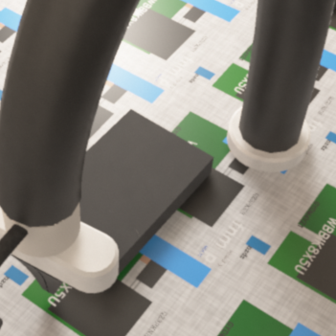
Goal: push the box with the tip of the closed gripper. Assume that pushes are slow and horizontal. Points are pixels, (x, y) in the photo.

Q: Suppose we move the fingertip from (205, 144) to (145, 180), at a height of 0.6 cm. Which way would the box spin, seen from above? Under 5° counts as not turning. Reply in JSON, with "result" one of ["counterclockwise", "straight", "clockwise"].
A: {"result": "straight"}

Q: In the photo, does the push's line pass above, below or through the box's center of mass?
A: Through it
